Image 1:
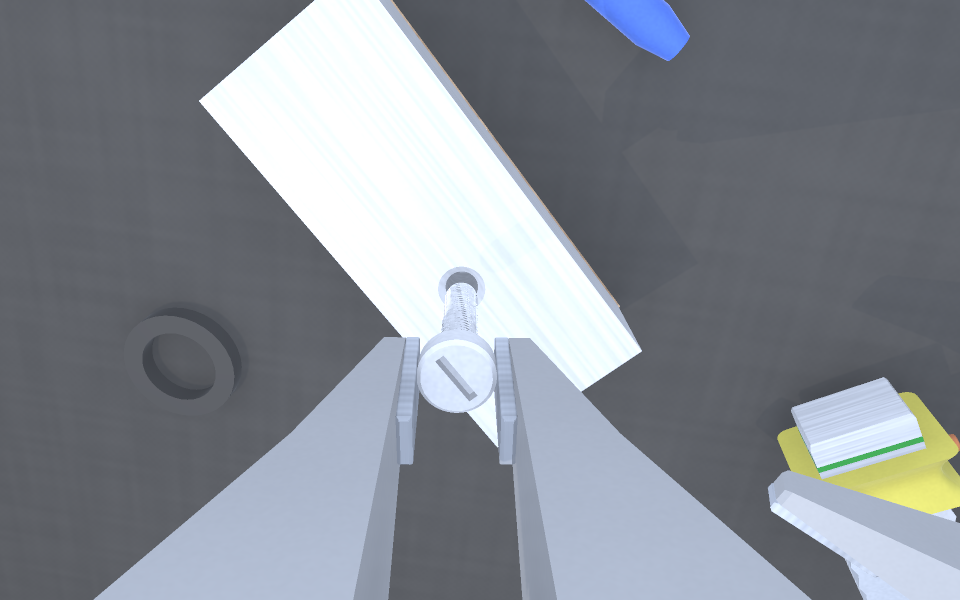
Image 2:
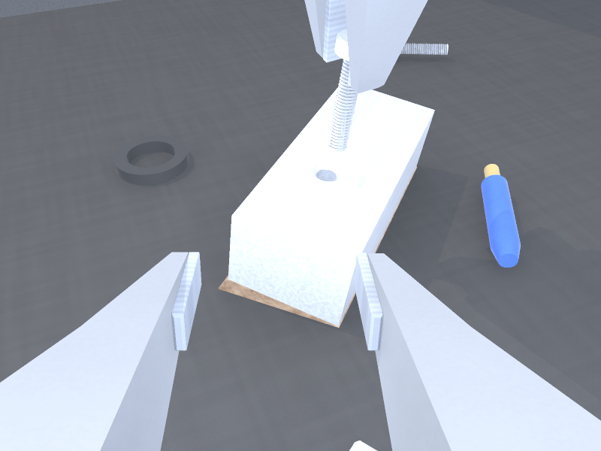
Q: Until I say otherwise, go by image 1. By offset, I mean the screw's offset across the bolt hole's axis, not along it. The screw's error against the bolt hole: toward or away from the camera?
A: Toward
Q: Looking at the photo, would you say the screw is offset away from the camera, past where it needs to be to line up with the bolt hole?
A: No
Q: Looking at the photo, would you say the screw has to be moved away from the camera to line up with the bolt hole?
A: Yes
